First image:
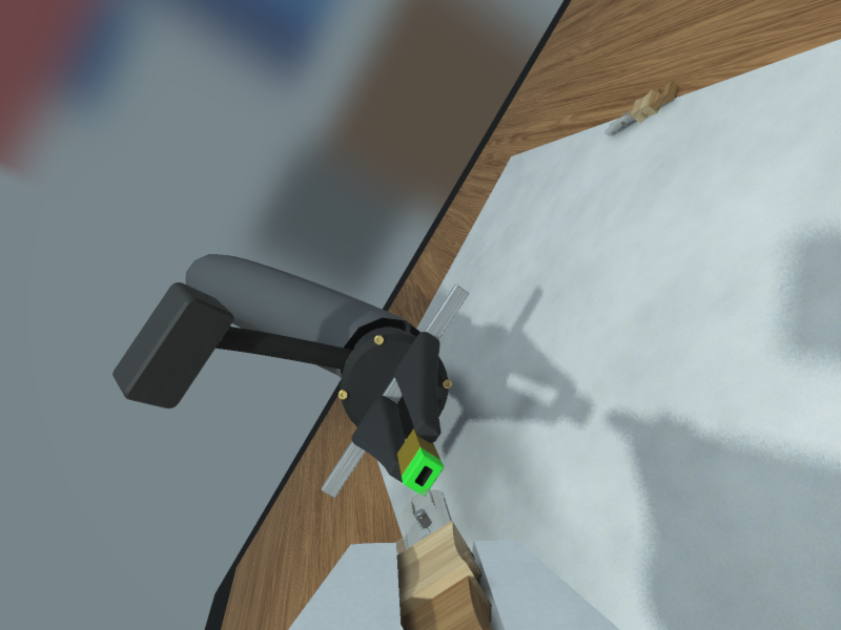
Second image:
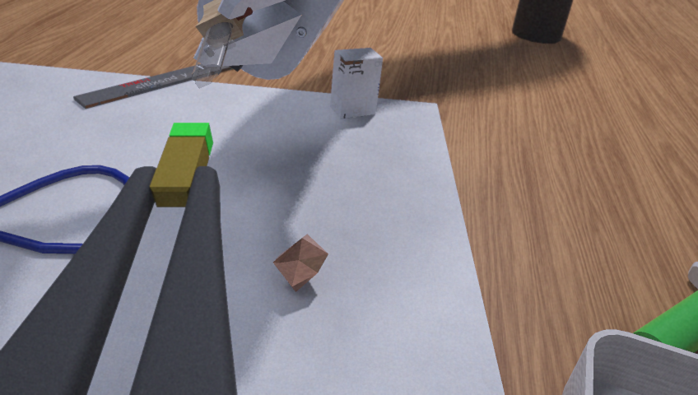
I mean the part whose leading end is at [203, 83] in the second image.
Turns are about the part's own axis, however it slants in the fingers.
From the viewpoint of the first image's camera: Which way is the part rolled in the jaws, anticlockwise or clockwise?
anticlockwise

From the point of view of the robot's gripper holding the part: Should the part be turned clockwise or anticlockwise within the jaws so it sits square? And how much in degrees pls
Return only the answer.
clockwise, 32°
